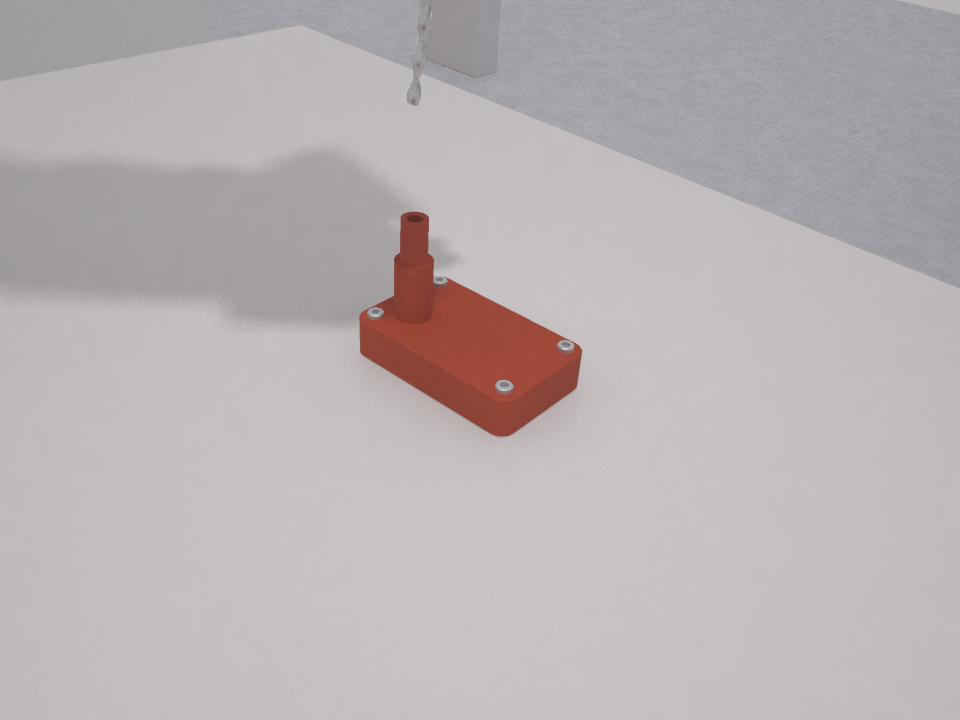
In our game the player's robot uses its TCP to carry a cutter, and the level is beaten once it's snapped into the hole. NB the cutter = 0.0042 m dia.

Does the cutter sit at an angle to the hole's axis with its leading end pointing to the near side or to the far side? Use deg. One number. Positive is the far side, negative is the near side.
-5
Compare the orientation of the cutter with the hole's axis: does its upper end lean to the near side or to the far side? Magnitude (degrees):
far side, 5°
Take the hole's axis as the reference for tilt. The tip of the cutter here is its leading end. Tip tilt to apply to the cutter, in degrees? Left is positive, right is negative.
-8°
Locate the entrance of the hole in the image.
(414, 217)
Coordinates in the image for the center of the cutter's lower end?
(412, 103)
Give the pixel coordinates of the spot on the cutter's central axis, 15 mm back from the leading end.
(420, 52)
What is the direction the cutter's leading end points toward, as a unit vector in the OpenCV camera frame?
[-0.18, 0.85, 0.49]
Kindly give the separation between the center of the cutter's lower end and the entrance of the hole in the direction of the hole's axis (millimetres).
38 mm
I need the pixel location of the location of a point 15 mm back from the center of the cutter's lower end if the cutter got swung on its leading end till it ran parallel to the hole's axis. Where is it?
(413, 52)
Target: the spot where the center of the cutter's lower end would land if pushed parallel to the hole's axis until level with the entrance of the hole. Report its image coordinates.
(410, 218)
